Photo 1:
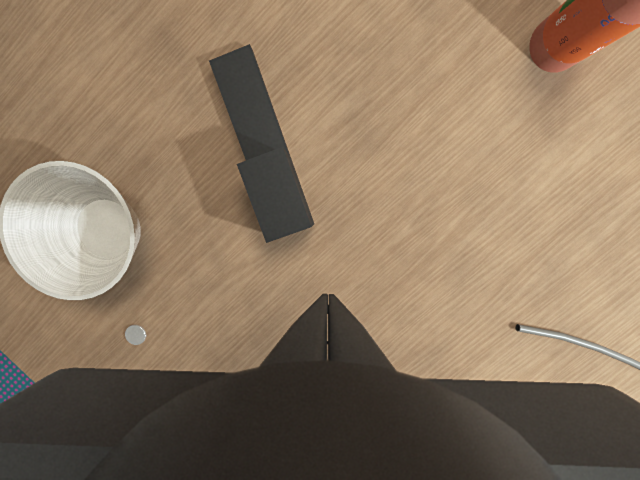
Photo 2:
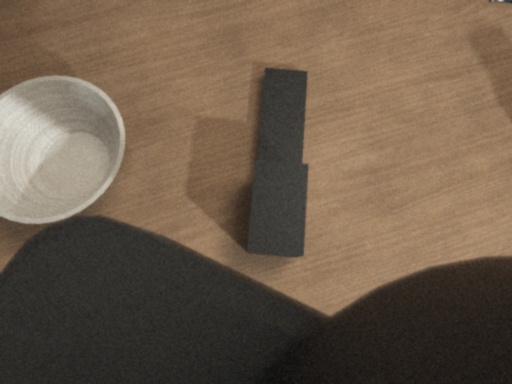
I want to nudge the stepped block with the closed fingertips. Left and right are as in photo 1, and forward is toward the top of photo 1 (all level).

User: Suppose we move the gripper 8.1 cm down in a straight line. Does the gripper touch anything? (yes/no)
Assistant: no
